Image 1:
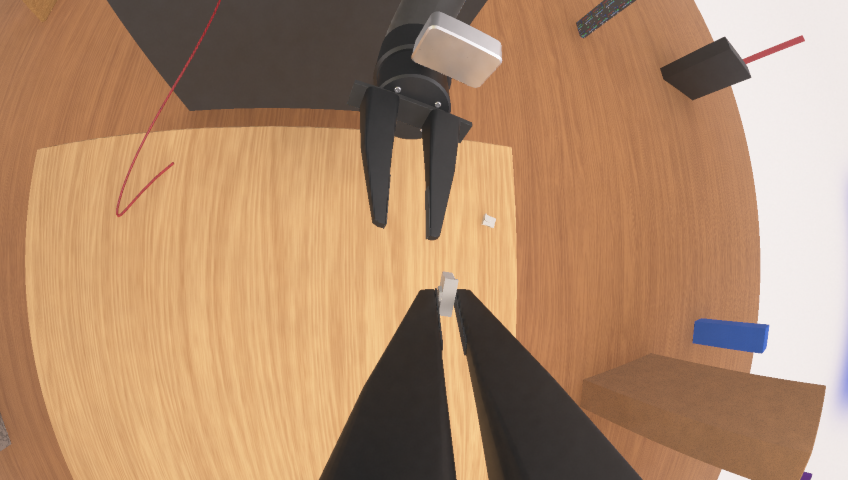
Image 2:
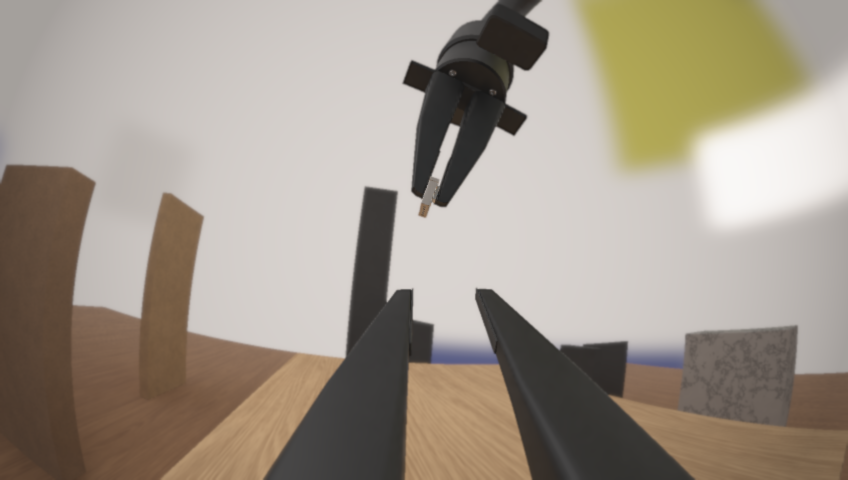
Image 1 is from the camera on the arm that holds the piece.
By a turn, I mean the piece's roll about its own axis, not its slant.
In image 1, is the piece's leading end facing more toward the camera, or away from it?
Away
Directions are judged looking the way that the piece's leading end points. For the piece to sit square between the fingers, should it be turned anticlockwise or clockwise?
Anticlockwise
